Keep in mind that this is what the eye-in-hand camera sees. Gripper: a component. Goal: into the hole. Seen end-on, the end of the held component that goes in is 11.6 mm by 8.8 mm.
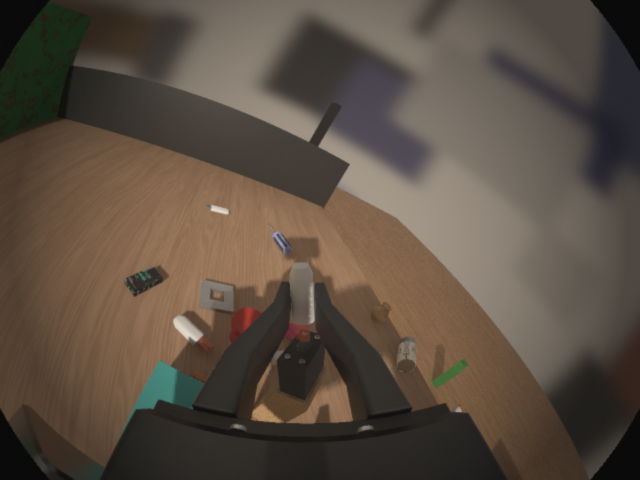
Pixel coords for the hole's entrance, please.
[304, 346]

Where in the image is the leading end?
[304, 336]

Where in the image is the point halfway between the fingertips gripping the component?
[302, 295]

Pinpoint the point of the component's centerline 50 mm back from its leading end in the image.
[300, 266]

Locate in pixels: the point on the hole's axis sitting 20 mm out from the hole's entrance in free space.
[305, 324]

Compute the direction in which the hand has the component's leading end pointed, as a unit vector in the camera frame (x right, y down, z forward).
[0.02, 0.98, 0.20]

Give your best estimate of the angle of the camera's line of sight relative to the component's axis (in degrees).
54 degrees

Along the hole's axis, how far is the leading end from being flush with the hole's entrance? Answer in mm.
9 mm

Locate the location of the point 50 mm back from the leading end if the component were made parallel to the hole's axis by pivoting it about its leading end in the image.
[306, 268]

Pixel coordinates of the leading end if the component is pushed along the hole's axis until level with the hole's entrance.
[304, 346]

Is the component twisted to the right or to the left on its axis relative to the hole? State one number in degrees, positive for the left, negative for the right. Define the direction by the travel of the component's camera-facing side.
-24

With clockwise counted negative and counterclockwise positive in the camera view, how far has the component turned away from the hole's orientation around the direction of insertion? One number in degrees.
+24°

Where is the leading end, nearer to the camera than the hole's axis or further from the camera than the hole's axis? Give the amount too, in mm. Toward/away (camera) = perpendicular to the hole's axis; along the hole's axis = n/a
0 mm

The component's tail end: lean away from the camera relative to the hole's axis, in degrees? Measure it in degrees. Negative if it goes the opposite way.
+4

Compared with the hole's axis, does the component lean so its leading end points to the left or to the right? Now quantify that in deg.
Right, 4 degrees

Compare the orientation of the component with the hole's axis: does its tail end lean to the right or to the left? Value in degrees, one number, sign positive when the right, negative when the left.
-4

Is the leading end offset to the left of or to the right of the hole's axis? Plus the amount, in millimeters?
0 mm
